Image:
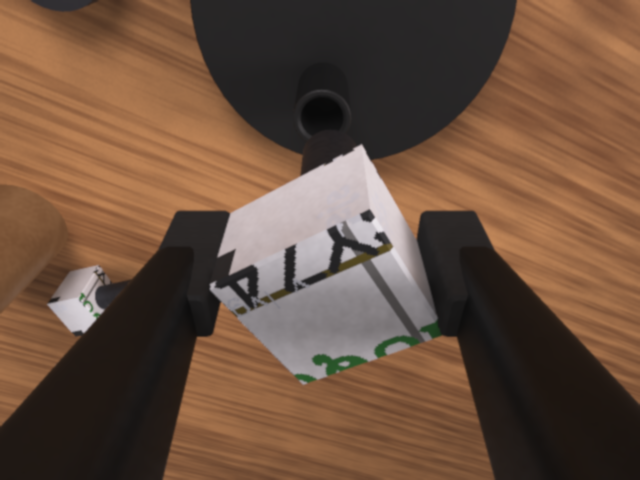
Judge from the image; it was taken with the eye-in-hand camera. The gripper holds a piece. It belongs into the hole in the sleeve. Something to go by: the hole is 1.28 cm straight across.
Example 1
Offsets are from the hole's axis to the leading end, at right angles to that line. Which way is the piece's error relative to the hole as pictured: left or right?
Right
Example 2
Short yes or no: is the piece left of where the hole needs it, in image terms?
No
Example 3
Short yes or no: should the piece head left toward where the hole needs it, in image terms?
Yes
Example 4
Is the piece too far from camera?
No
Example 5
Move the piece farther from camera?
Yes
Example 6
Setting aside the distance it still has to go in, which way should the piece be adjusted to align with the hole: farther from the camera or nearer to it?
Farther
